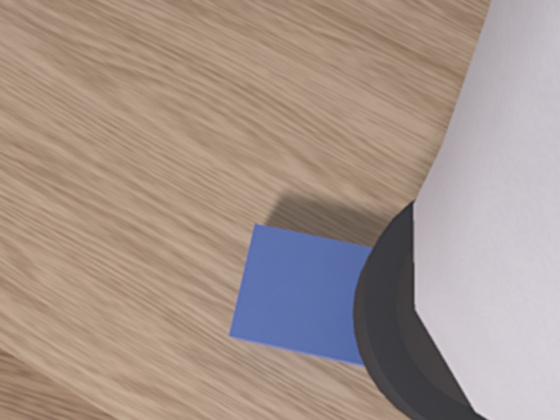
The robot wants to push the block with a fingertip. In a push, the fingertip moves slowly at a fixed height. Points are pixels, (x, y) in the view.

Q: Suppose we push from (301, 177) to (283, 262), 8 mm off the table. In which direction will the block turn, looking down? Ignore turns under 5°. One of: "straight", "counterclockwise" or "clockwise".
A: counterclockwise
